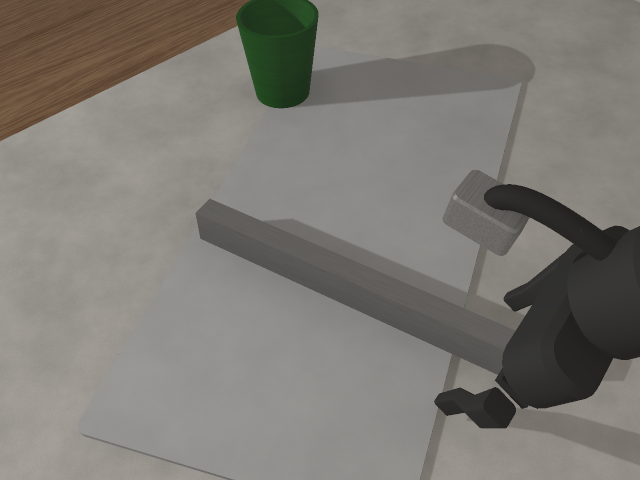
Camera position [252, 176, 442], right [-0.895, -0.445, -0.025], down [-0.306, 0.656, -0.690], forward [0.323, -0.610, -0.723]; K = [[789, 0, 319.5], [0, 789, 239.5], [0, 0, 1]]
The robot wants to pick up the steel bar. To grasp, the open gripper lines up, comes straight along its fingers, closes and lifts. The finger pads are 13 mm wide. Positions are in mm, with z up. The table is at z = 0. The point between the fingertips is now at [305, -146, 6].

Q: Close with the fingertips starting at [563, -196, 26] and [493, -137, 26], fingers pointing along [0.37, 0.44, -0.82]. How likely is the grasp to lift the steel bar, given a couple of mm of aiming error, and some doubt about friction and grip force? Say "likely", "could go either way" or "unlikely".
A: unlikely
